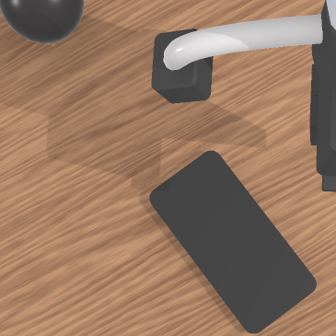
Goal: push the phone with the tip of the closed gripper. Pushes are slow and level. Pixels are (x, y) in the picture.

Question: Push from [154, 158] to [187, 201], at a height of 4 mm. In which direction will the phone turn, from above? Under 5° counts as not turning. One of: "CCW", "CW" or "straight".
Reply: straight
